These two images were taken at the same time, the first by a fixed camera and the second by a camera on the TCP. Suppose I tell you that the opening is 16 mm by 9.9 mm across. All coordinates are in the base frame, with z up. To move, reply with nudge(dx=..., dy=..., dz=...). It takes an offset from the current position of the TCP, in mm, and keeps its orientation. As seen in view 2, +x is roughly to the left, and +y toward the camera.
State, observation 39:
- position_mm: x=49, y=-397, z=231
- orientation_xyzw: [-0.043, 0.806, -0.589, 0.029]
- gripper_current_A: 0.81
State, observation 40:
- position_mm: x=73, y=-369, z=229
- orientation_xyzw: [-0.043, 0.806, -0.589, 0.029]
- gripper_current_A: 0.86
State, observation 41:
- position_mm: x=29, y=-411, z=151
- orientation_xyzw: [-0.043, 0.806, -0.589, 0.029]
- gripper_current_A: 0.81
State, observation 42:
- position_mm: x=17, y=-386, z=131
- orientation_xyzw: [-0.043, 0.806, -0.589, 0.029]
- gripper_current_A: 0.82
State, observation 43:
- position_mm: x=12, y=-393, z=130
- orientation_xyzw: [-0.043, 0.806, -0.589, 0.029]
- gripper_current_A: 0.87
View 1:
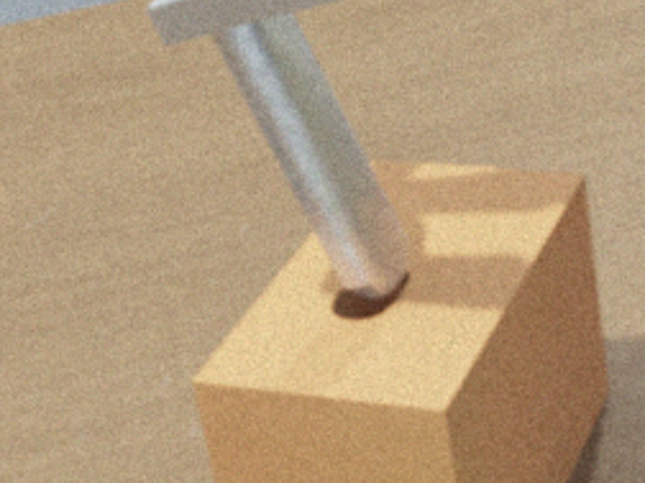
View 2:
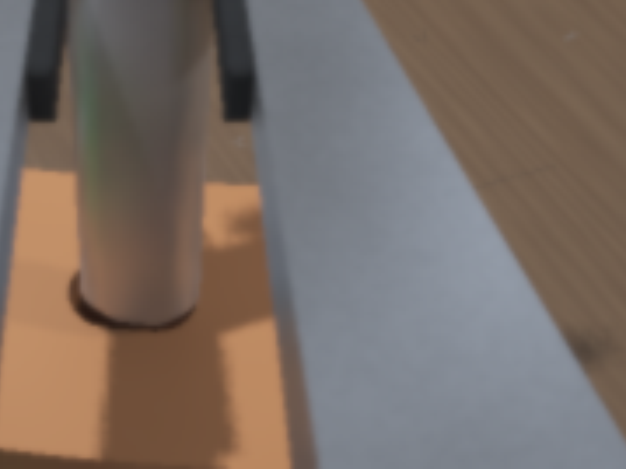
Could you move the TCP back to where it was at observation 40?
nudge(dx=61, dy=24, dz=99)

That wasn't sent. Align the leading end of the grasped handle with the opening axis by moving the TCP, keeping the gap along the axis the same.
nudge(dx=1, dy=-2, dz=0)
